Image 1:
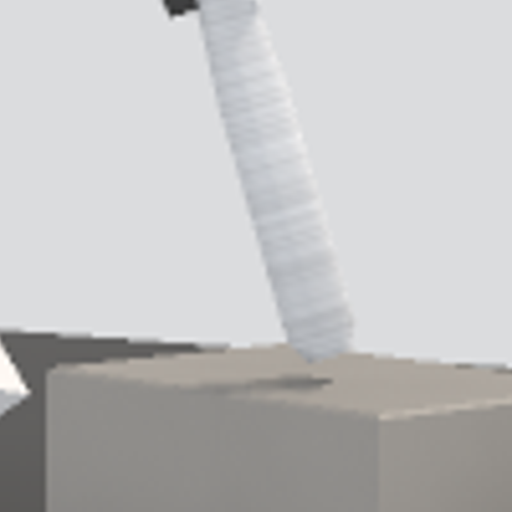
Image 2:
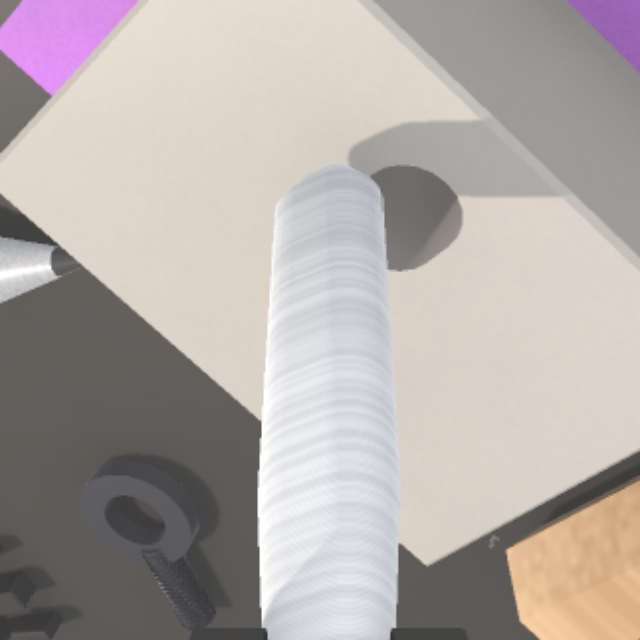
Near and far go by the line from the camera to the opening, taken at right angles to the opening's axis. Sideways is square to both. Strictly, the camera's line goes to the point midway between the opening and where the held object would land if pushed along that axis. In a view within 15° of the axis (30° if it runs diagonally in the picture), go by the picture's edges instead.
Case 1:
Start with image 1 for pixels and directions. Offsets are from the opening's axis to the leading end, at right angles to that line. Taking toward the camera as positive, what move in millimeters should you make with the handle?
-7 mm
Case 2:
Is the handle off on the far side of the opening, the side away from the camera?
No
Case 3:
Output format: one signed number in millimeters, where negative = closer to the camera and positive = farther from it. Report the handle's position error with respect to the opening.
-7
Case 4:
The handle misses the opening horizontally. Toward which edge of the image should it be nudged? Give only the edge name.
left
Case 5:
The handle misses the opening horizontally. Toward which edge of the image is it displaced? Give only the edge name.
right
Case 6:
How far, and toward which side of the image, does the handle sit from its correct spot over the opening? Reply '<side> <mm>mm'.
right 6mm
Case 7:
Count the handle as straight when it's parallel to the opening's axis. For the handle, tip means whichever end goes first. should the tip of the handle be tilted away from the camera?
yes
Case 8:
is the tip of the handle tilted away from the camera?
no
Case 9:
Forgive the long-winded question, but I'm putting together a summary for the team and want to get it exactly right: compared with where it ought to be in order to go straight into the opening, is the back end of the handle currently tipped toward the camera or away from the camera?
Away
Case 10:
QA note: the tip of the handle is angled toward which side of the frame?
Right
